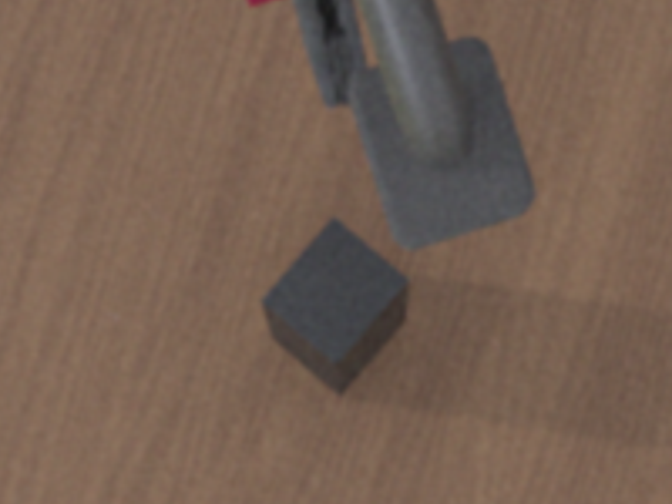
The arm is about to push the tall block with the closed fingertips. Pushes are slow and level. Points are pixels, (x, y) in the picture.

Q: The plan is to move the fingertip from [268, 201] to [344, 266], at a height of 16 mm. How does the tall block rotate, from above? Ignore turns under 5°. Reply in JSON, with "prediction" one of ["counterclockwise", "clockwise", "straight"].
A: {"prediction": "clockwise"}
